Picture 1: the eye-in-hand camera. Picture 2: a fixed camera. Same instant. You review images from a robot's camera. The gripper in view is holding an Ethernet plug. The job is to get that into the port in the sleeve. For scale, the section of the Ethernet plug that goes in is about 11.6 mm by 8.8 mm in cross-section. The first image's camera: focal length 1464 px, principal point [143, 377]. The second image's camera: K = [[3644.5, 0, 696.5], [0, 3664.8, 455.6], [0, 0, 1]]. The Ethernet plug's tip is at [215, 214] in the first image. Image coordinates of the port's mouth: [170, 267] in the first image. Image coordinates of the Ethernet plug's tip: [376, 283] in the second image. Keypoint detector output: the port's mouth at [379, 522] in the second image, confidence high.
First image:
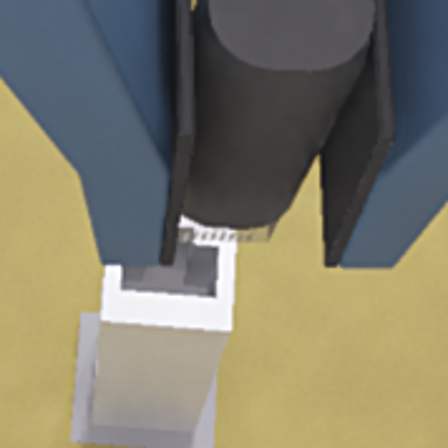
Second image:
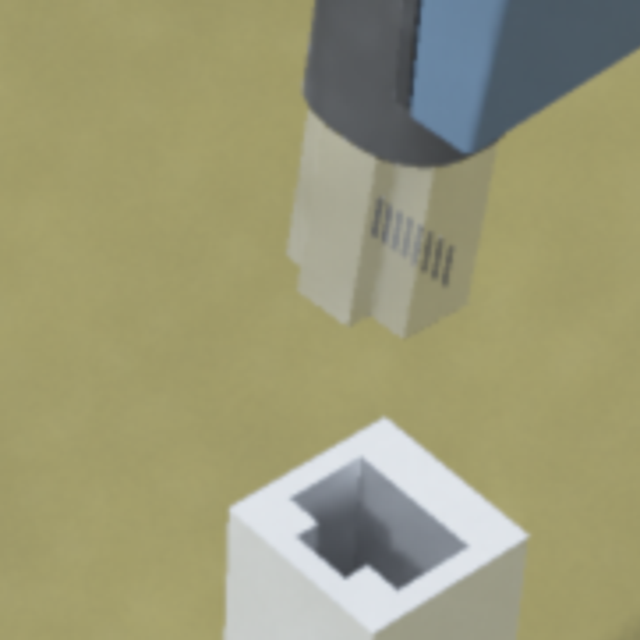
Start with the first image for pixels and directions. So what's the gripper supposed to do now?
Swing the Ethernet plug's tail end 7° away from the camera, pivoting on its leading end. Turn it 4° clockwise, as seen from its tail end. Move the Ethernet plug 3.7 mm left and 0.9 mm away from the camera. Then push it straight in.

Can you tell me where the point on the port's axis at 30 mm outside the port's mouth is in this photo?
[192, 162]

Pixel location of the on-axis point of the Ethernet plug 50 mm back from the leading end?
[282, 22]

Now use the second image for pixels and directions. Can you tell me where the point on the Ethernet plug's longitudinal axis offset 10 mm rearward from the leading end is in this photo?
[395, 169]

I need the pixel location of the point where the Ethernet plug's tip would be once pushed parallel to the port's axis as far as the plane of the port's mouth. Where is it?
[362, 486]

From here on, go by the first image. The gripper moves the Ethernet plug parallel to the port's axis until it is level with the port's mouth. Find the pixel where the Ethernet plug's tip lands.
[197, 281]
